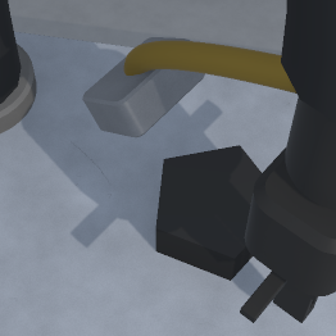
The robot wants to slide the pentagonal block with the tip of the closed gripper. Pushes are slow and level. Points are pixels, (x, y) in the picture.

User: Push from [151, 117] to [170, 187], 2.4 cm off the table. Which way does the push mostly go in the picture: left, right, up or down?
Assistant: down

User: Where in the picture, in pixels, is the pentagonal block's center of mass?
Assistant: [214, 209]

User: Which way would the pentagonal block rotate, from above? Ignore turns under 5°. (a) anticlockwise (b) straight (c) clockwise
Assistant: a
